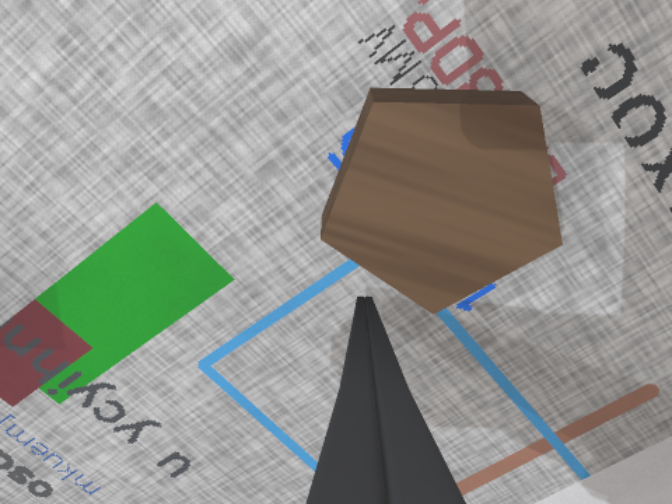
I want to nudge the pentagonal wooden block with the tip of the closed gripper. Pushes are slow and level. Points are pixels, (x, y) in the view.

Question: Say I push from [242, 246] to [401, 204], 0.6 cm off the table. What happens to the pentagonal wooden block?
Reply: It slides along with almost no turn.
